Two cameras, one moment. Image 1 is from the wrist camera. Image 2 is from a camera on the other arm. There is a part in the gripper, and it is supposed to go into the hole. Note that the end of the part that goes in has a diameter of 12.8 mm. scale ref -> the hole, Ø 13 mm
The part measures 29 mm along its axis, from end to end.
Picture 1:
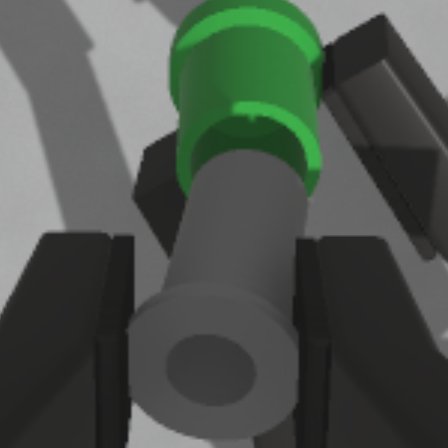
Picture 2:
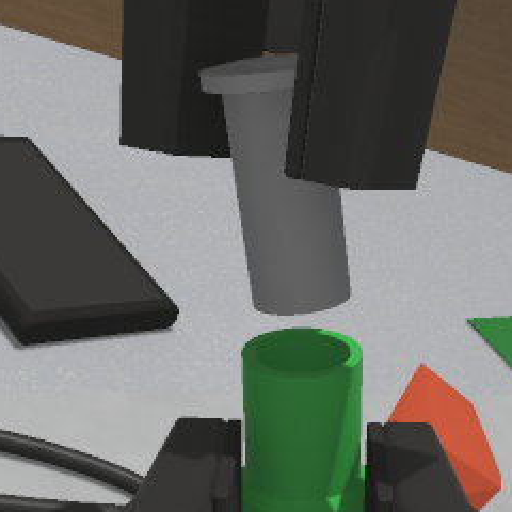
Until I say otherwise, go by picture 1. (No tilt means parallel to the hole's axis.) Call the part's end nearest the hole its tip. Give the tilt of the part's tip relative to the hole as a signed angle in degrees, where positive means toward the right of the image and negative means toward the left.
+7.6°
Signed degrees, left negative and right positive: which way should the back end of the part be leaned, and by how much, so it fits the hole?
+7.6°
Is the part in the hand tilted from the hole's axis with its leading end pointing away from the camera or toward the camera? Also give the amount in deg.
toward, 0.1°
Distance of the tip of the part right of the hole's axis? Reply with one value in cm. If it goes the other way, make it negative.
0.00
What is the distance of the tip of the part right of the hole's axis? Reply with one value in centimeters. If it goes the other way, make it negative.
0.00
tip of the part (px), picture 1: [249, 201]
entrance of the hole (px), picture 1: [248, 165]
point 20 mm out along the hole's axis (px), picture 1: [250, 269]
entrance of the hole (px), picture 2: [302, 351]
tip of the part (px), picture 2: [302, 298]
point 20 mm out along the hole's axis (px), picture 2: [301, 203]
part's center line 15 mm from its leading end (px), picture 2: [287, 182]
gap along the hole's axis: 0.75 cm
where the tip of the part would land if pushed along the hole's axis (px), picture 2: [302, 351]
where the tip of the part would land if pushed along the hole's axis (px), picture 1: [248, 165]
